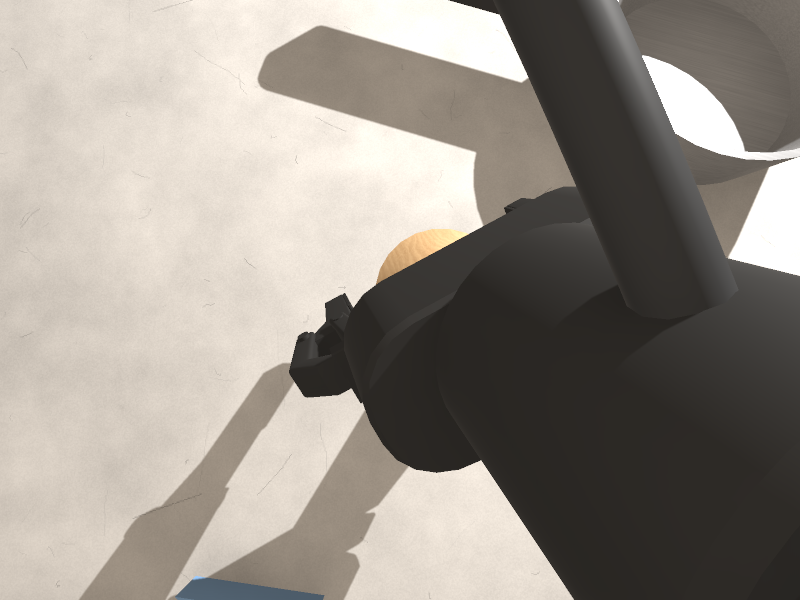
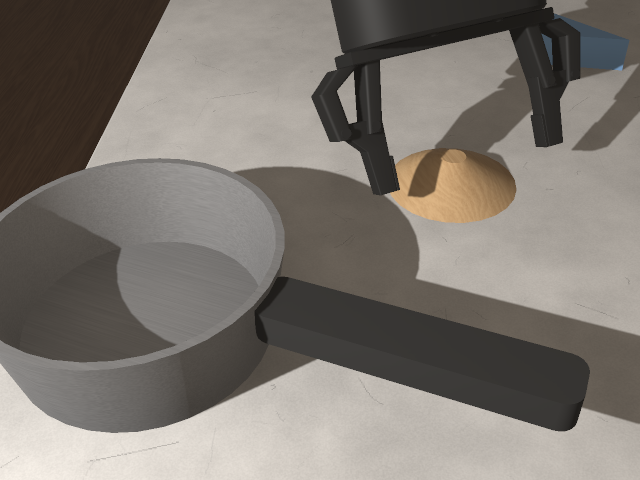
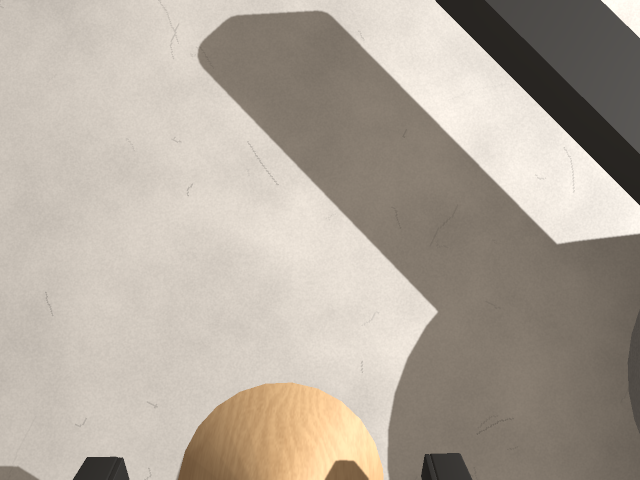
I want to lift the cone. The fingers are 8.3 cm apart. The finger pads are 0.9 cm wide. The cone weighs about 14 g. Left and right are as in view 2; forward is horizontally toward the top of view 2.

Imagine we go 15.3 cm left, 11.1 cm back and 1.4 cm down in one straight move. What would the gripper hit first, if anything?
The pan
